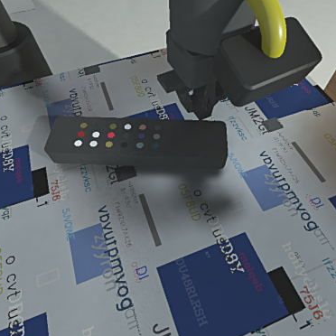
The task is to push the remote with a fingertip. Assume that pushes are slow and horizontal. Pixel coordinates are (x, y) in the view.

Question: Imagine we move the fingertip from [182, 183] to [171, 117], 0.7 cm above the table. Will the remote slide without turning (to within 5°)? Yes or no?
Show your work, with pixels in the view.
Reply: In the view, it goes mostly up.
The center of mass is at [138, 141].
The push's line passes right of the center of mass.
Pushing up, right of the center of mass, turns it counterclockwise.
Answer: No
